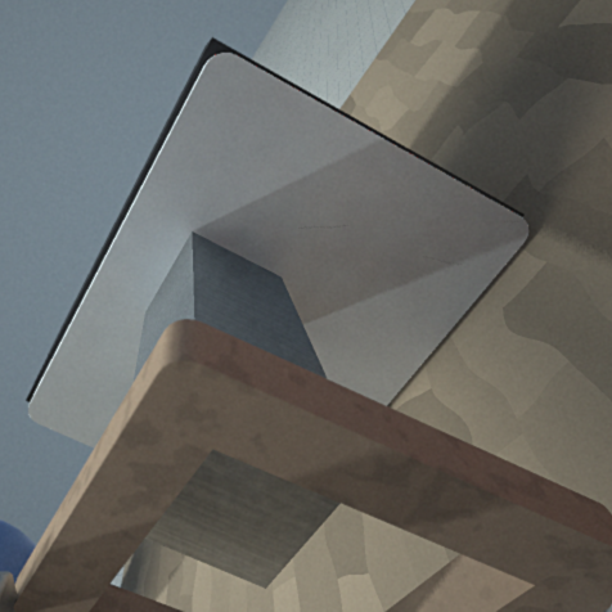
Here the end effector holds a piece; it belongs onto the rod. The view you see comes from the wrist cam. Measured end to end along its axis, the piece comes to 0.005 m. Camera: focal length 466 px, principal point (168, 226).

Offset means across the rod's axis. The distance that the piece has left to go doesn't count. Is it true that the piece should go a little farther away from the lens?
Yes
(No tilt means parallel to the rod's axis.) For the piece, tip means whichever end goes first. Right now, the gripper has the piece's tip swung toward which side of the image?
Right
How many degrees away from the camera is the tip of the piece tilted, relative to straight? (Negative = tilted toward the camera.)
-5°
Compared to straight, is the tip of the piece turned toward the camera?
Yes
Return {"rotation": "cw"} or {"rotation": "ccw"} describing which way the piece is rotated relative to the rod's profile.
{"rotation": "ccw"}
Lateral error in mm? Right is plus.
3.6 mm
